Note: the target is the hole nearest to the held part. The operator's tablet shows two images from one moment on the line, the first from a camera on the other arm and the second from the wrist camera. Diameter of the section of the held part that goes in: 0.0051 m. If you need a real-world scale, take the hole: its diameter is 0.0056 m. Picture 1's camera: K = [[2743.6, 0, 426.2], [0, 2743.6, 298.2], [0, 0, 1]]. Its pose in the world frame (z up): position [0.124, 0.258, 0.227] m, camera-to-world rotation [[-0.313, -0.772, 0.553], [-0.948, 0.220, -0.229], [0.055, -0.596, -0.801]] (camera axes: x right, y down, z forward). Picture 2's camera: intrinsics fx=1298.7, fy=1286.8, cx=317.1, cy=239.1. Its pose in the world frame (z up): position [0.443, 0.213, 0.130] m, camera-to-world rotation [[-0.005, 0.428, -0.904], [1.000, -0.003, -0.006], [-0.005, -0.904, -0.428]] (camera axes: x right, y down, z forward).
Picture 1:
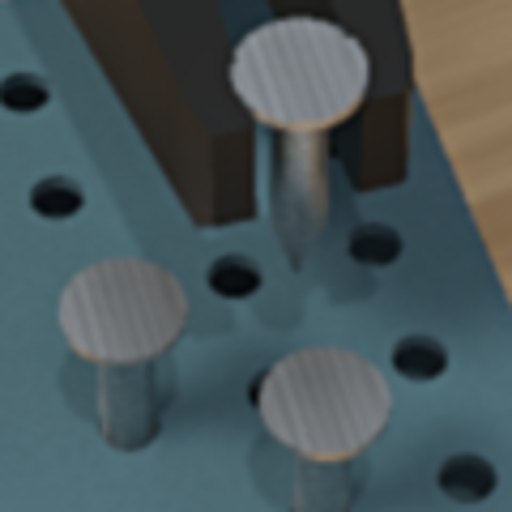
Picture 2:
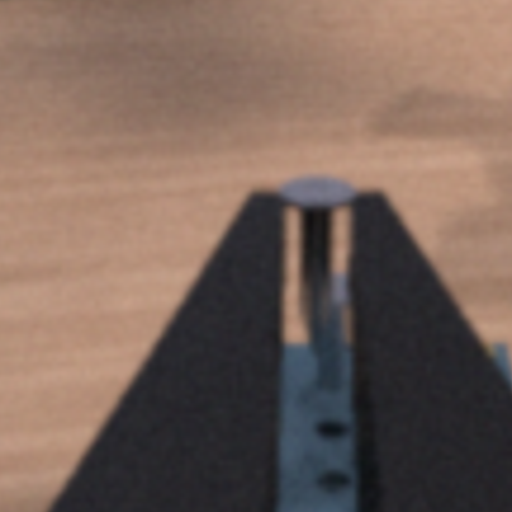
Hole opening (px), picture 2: (332, 429)
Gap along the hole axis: 15 mm

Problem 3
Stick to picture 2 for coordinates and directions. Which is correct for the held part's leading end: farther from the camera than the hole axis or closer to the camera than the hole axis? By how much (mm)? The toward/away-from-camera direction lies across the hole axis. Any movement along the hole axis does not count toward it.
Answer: Closer, 2 mm

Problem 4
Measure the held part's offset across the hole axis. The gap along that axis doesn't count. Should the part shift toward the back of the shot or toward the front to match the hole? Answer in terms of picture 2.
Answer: Toward the back
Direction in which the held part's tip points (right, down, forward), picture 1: [-0.04, 0.59, 0.81]

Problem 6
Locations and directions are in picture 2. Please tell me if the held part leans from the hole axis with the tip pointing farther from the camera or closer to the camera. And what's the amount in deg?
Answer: Closer, 1°
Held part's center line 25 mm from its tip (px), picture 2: (317, 209)
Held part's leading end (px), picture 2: (315, 355)
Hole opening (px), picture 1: (276, 391)
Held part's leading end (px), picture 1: (298, 271)
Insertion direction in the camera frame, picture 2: [0.01, 0.90, 0.43]
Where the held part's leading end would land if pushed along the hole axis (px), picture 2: (316, 437)
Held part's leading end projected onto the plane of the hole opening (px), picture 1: (295, 367)
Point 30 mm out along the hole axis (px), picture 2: (331, 265)

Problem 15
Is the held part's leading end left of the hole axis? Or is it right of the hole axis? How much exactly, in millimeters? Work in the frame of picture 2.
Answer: Left, 3 mm
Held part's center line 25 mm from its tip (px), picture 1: (299, 94)
